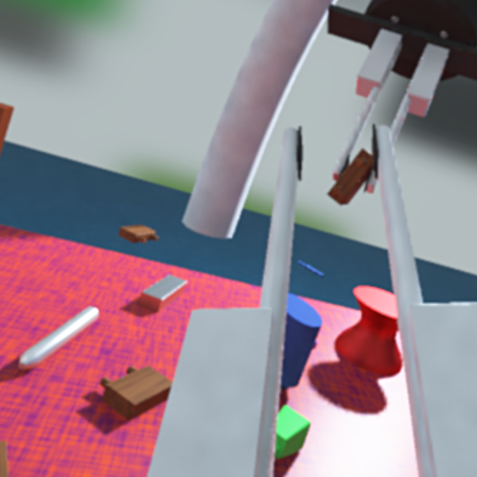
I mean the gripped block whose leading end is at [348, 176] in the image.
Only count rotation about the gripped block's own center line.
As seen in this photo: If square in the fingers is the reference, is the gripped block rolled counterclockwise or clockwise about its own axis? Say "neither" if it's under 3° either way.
Clockwise
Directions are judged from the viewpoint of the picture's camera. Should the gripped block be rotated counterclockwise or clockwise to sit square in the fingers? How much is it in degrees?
18° counterclockwise
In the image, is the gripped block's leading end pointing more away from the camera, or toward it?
Toward
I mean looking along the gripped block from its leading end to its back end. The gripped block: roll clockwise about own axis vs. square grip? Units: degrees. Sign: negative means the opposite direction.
18
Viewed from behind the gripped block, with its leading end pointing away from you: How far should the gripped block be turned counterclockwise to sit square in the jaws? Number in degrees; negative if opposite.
-18
